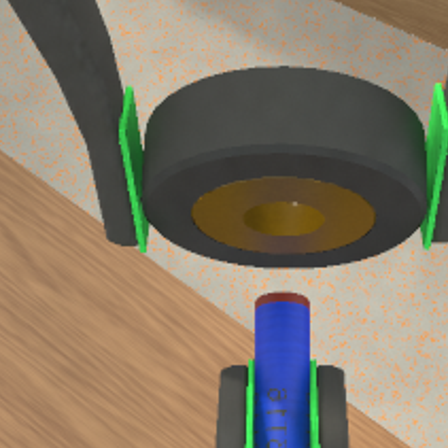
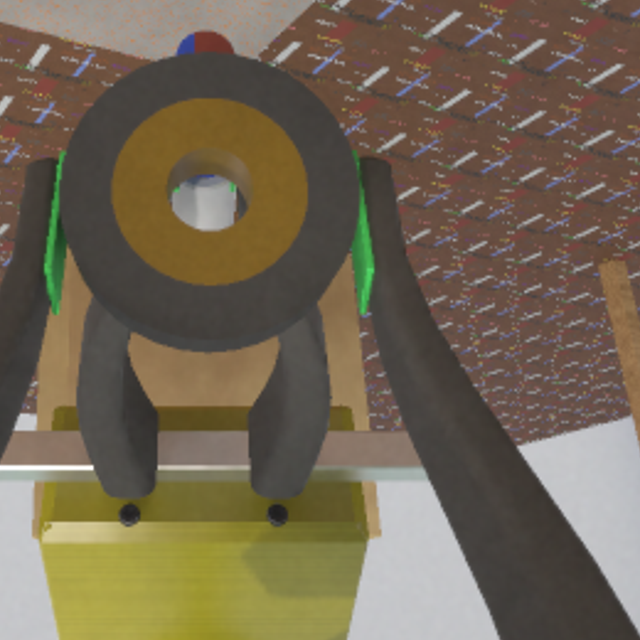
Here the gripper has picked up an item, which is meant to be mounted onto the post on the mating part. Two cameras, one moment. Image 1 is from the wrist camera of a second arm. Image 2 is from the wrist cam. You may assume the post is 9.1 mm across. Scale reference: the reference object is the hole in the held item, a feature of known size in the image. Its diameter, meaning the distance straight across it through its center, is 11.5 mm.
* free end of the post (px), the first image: [282, 301]
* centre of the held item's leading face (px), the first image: [283, 219]
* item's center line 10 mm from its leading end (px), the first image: [285, 155]
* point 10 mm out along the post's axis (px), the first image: [282, 247]
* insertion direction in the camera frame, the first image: [0.00, 0.96, -0.28]
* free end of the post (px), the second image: [205, 56]
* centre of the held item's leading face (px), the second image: [207, 212]
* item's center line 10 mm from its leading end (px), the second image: [209, 191]
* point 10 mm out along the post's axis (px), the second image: [205, 24]
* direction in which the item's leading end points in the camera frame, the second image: [-0.02, 0.34, 0.94]
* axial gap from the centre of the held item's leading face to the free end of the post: 2.3 mm
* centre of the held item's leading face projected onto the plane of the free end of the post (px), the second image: [207, 217]
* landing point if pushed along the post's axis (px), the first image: [283, 234]
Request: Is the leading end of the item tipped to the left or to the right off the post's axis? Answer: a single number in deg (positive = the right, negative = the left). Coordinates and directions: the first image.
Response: -1
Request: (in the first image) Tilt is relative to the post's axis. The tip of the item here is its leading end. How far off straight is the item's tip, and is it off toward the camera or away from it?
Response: 2°, away from the camera
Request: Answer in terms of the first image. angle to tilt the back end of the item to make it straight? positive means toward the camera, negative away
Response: -2°
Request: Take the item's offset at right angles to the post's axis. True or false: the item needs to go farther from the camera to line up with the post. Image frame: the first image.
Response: True
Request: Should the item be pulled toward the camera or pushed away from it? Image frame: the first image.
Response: pushed
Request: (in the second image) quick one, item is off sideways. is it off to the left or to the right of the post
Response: to the right
